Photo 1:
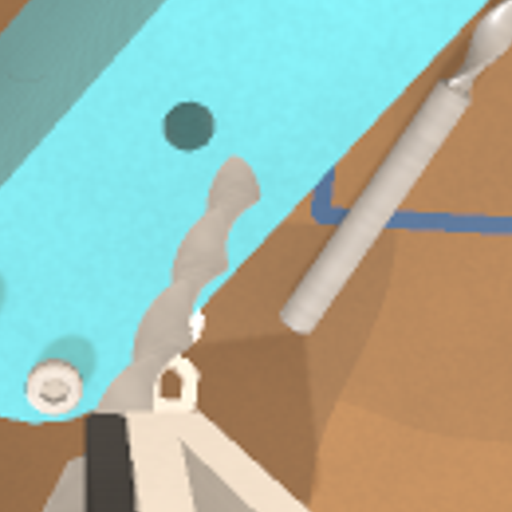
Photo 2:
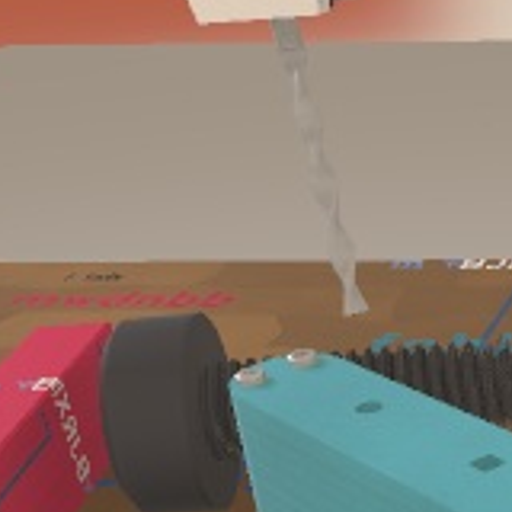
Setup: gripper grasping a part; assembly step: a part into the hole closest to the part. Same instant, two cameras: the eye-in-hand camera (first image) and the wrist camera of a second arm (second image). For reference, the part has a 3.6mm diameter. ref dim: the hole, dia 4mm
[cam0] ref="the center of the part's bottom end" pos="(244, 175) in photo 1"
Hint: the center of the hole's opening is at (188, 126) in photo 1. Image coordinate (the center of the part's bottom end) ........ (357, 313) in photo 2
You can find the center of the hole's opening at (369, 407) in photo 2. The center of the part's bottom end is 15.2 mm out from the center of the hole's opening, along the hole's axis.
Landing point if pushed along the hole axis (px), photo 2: (374, 415)
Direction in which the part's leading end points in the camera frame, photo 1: [0.33, -0.51, 0.79]
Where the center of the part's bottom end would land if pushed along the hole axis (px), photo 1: (224, 107)

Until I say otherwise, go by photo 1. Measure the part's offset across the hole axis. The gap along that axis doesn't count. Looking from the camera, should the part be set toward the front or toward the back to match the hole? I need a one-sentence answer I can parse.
It should be set toward the back.

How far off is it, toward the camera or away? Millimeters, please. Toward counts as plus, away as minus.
+0.7 mm

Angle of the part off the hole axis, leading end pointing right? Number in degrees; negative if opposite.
22

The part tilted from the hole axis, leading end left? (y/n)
No

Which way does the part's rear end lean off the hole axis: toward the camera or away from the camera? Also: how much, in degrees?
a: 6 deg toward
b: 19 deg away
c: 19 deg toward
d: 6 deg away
d

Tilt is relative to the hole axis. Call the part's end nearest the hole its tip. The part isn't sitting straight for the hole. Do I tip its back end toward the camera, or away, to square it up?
Toward
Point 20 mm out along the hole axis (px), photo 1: (211, 219)

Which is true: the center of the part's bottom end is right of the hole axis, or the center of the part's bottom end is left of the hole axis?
Right

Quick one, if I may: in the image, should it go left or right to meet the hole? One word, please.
left
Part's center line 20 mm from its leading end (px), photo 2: (319, 164)
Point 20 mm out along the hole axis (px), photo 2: (346, 273)
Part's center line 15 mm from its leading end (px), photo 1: (186, 291)

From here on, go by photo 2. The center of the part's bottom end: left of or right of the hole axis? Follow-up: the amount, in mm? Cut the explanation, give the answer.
Right, 0.5 mm

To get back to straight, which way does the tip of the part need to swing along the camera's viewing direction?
Away from the camera

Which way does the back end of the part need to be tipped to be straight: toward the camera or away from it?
The back end needs to be tipped toward the camera.
